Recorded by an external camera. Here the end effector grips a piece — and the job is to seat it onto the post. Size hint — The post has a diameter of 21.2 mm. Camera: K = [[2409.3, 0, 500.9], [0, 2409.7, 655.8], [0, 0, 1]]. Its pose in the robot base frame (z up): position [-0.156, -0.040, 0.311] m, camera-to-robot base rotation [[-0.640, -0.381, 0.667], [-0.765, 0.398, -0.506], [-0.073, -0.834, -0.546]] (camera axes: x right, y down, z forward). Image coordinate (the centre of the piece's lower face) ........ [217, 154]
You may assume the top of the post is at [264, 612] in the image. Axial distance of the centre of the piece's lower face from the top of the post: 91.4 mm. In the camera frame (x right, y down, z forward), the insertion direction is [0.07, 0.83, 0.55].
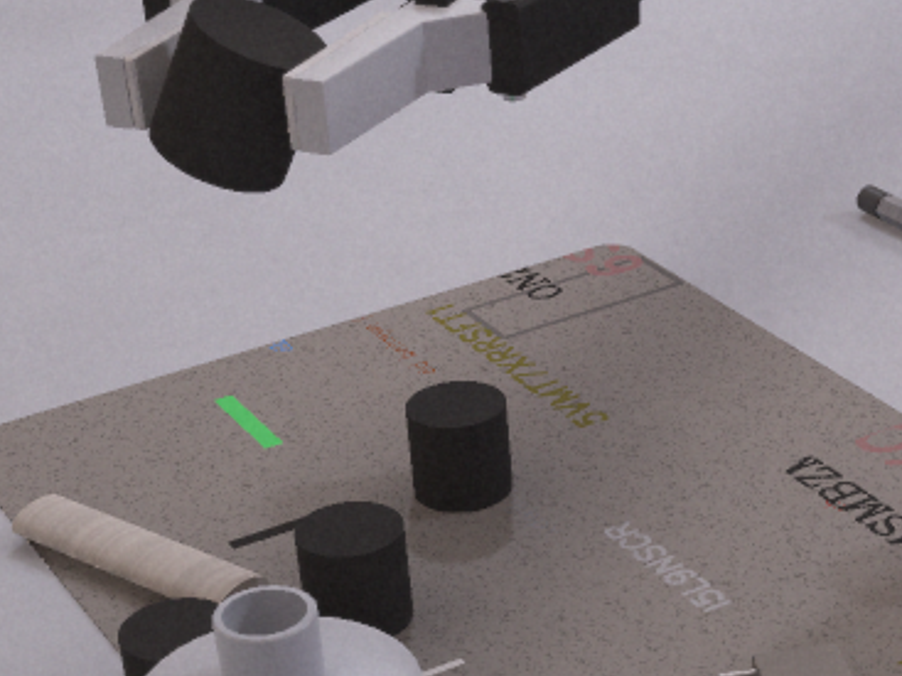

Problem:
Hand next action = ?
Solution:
Swing the piece's upper end 25 degrees to the left and 7 degrees away from the viewer, pivoting on its leading end. Move the piece 4 mm to the left and 12 mm toward the viewer. Then slide it straight on.
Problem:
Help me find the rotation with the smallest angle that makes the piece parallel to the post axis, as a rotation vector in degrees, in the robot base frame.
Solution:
[-18, 19, 0]
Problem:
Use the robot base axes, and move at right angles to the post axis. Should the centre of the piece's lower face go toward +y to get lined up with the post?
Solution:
Yes
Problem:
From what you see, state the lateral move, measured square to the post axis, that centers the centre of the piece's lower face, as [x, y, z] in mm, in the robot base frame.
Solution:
[-8.4, 9.5, 0.0]
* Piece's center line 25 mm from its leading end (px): [260, 33]
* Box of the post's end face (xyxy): [213, 585, 314, 639]
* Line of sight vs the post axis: 59 degrees
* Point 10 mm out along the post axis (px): [257, 569]
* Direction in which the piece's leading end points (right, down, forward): [-0.37, 0.75, 0.55]
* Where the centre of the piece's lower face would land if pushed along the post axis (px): [278, 578]
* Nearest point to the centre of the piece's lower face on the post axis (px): [199, 181]
